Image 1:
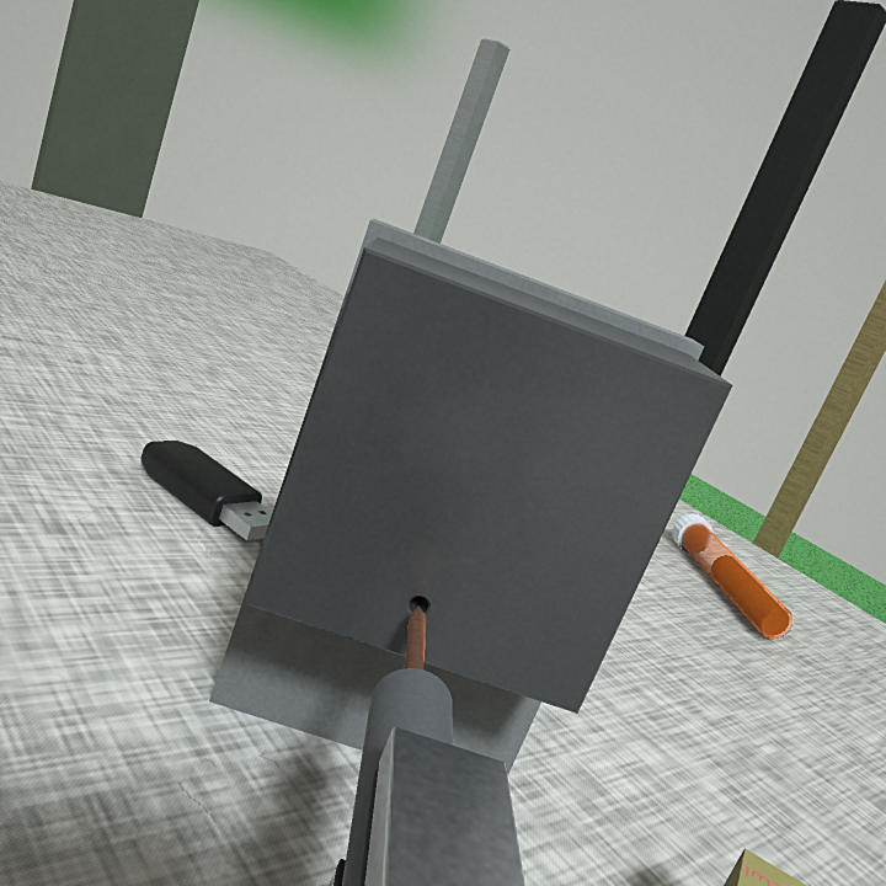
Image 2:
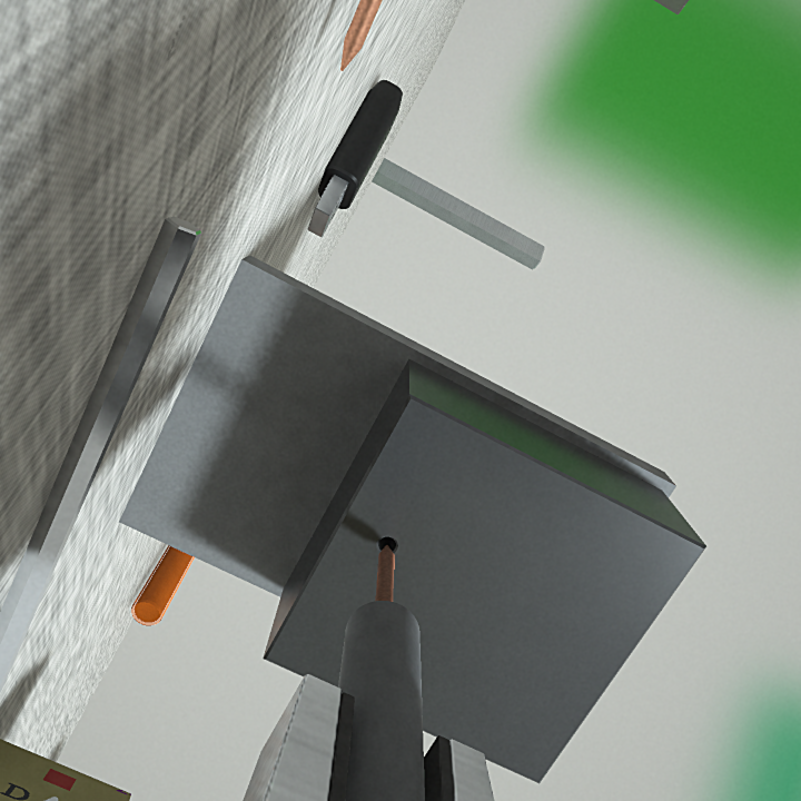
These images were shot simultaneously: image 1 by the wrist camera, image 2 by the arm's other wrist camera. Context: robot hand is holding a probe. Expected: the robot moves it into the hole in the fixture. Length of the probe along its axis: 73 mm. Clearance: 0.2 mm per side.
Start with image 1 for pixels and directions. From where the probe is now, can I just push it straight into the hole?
Yes. It's lined up and straight, so guide it straight in.
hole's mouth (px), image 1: x=418, y=606
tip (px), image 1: x=418, y=607
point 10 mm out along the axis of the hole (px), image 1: x=416, y=639
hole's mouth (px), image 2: x=387, y=545
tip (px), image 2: x=387, y=545
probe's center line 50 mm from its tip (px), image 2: x=376, y=758
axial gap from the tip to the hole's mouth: 0.2 mm
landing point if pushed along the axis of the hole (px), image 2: x=387, y=545
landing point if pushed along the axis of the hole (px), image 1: x=418, y=606

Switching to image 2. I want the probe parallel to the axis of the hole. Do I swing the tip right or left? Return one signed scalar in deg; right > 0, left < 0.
0
